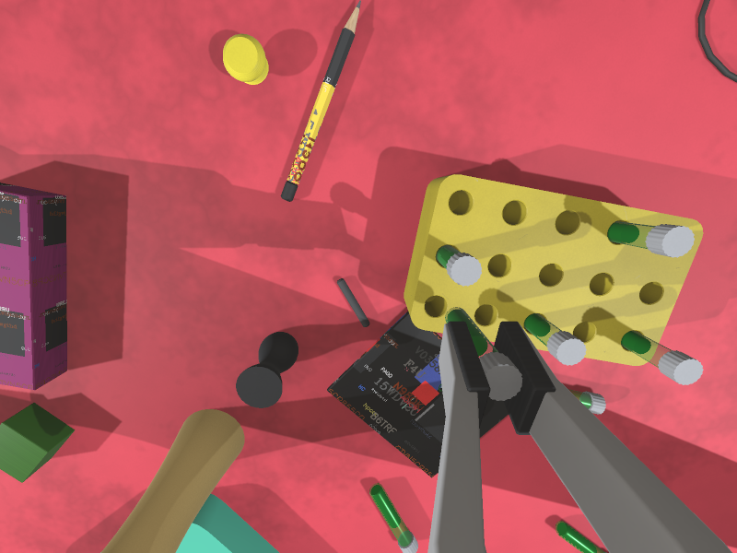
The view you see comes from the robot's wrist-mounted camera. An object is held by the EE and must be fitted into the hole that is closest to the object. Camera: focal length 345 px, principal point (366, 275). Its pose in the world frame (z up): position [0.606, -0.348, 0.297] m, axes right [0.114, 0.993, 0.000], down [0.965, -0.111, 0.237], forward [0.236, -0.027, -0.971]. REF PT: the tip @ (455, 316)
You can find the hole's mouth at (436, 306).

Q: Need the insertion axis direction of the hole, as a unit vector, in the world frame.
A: [0.00, 0.00, -1.00]

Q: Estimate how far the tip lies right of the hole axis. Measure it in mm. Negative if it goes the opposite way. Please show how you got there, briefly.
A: Tip at (455, 316), hole at (436, 306)
Gap along the axis ≈ 15.3 mm
Pushed straight in, it lands at (448, 306)
Its miss has a component of 12.0 px right
Scale that way ≈ 1.93 px/mm
Offset = 12.0 / 1.93 = 6.2 mm
Answer: 6.2

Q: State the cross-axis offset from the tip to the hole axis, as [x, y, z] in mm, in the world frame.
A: [-0.4, -6.2, 0.0]

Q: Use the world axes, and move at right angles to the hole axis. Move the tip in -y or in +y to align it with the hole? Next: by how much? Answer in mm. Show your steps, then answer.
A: Move right ≈ -6.2 mm, along [0.11, 0.99, 0.00]
Move down in the image ≈ 0.3 mm, along [0.99, -0.11, 0.00]
y: -6.2 × 0.99 + 0.3 × -0.11 = -6.2 mm
Answer: -y, 6.2 mm
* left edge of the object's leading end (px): (445, 316)
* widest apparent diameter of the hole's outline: 23 px
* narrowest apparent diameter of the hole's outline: 21 px
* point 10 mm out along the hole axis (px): (439, 313)
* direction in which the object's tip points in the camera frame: [0.00, -0.24, 0.97]
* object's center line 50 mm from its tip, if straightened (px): (493, 369)
